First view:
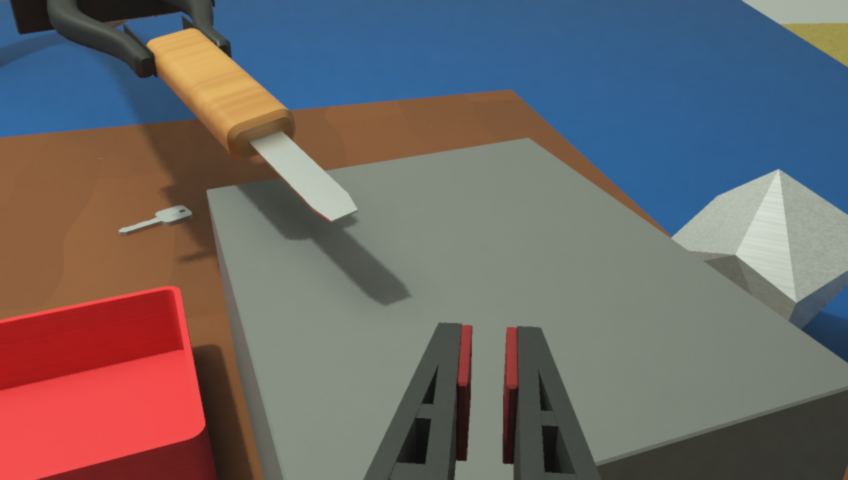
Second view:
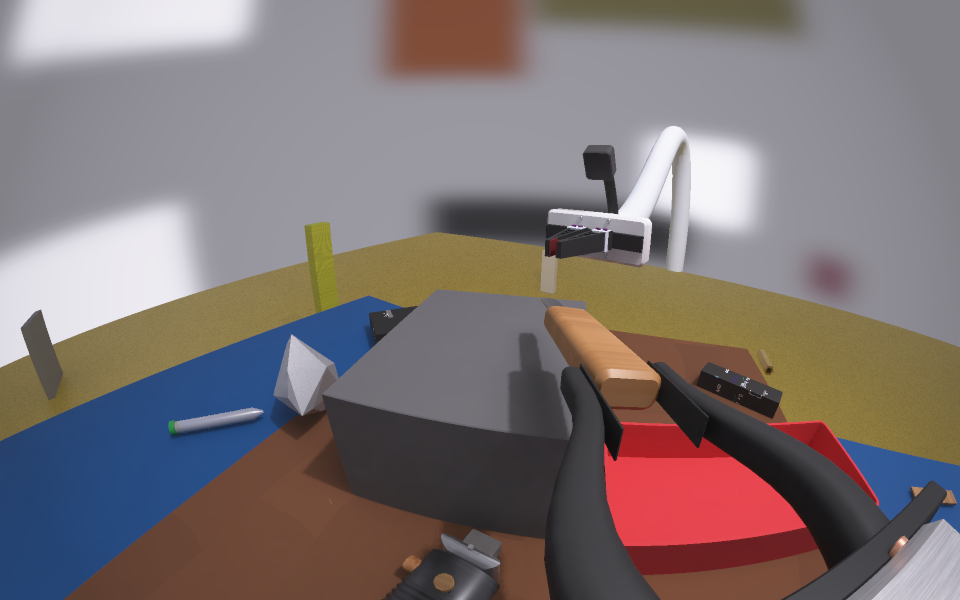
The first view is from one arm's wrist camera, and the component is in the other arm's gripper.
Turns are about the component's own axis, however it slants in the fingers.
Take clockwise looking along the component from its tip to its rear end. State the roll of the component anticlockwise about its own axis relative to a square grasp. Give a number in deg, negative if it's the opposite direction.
7.2
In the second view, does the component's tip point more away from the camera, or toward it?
away
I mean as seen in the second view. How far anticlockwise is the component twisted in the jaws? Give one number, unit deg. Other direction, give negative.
-7.2
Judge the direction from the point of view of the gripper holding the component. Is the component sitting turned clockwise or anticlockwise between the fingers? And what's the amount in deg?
7.2° clockwise
